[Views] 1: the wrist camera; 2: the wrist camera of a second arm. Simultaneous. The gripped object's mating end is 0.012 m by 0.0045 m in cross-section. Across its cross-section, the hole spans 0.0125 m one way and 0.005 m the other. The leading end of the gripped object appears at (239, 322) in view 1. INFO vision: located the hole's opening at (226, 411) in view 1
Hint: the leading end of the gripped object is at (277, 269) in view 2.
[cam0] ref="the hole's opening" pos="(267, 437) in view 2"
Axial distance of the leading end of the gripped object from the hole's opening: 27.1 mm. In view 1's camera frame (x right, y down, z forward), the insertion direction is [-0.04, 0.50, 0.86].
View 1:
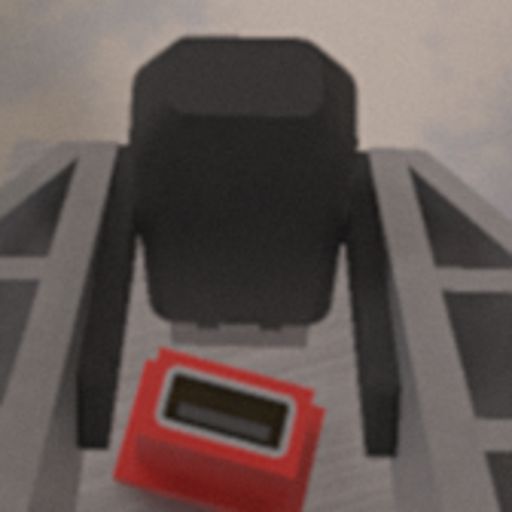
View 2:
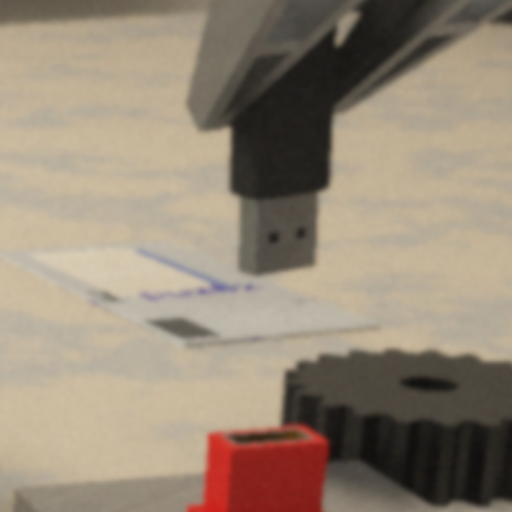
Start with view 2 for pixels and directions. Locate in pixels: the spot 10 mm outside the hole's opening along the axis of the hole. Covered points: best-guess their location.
(272, 376)

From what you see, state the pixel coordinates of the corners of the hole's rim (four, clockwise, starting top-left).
(225, 435), (296, 430), (310, 439), (238, 444)

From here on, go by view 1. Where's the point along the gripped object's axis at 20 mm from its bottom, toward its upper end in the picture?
(241, 241)

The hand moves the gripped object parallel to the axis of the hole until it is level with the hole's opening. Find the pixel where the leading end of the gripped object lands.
(225, 402)

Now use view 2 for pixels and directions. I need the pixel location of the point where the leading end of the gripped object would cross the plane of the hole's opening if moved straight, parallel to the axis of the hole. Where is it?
(263, 435)

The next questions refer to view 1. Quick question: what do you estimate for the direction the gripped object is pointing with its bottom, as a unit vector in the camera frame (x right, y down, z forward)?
[0.01, 0.51, 0.86]

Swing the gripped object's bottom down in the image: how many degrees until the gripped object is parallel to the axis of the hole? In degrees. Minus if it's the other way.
-1

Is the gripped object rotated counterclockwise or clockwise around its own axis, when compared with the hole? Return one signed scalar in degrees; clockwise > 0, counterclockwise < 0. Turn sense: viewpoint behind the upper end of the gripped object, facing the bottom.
-13

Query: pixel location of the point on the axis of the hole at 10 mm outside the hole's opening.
(230, 384)

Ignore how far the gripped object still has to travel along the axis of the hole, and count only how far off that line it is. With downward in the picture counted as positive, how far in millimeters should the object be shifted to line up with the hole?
+0.9 mm

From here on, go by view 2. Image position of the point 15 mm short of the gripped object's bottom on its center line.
(280, 172)
